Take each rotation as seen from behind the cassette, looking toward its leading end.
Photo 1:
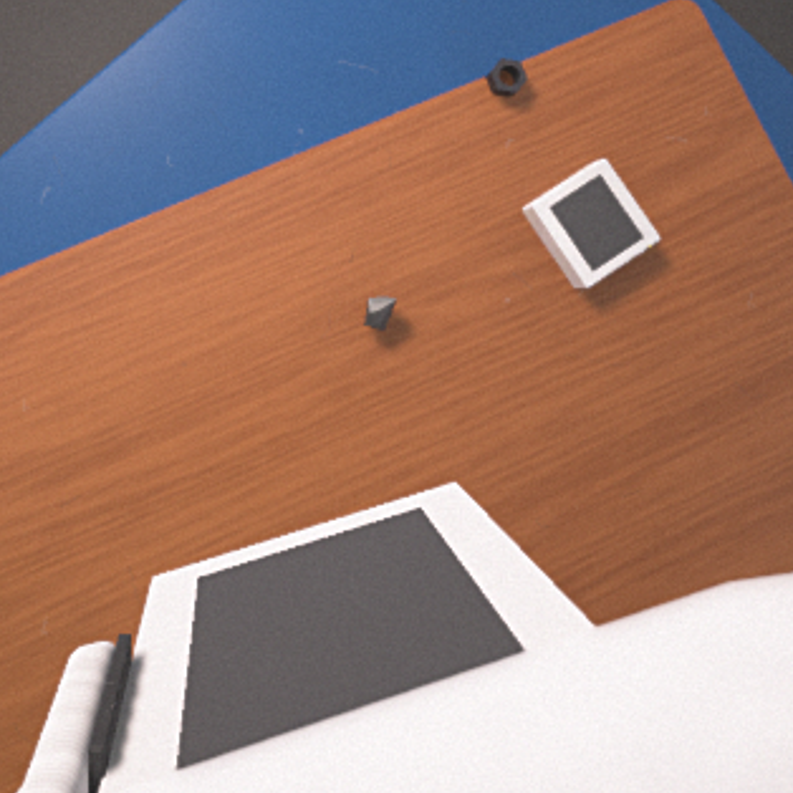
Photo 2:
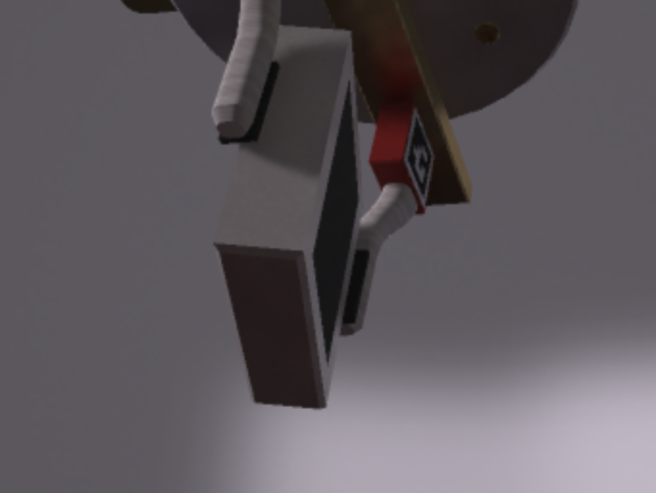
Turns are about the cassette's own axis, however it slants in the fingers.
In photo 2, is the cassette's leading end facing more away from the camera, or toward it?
Toward

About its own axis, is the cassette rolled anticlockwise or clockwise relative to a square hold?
Anticlockwise
